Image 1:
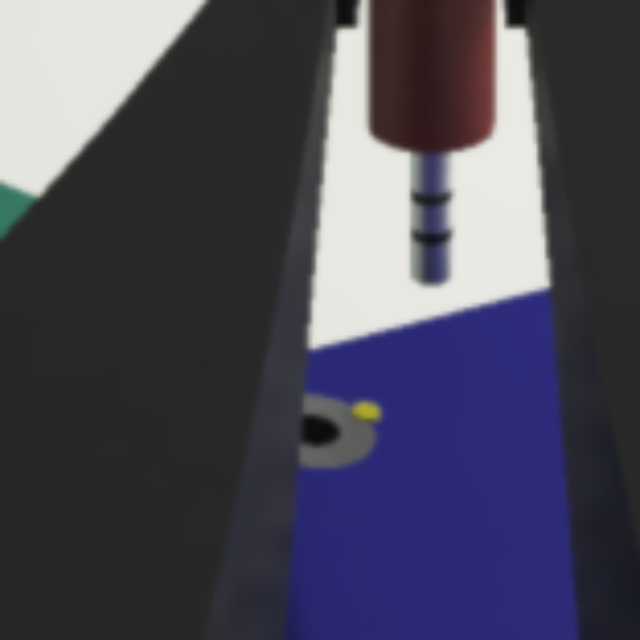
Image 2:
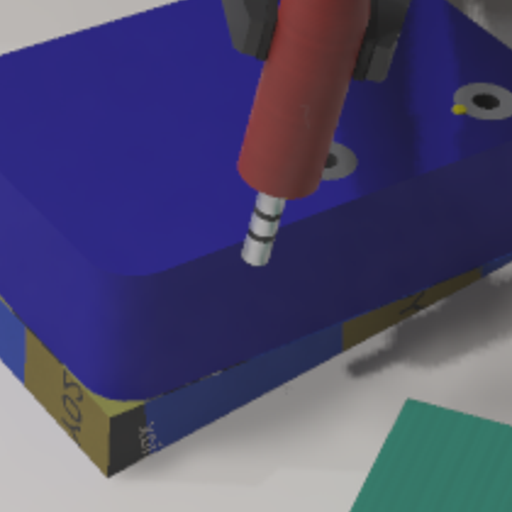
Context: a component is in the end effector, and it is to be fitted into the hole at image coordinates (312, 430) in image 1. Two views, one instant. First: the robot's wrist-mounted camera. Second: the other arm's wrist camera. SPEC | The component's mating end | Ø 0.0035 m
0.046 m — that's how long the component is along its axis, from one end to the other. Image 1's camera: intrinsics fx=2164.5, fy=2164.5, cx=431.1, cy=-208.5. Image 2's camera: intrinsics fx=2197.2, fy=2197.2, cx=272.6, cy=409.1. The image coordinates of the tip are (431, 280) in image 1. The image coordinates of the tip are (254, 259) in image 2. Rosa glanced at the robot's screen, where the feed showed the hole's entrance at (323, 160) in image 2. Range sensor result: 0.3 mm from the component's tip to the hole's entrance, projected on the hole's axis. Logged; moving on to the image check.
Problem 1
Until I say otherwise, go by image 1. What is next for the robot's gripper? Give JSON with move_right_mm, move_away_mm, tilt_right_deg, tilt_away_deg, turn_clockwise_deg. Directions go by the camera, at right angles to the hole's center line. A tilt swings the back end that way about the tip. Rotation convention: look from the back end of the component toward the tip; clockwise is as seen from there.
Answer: {"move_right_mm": -7.3, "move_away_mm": -23.9, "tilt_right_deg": 8, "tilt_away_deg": 0, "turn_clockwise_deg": 0}
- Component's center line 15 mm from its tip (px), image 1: (431, 114)
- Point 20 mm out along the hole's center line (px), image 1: (349, 183)
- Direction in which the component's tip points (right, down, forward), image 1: [0.00, 0.96, 0.28]
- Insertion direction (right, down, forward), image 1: [-0.15, 0.95, 0.28]
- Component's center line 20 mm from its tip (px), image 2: (289, 133)
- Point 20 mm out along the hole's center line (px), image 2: (337, 33)
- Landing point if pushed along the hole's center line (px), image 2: (254, 261)
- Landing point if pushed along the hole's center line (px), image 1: (430, 284)
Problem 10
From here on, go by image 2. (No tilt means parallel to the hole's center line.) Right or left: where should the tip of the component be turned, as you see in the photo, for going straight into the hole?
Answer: right
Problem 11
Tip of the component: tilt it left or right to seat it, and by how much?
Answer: Right by 8°
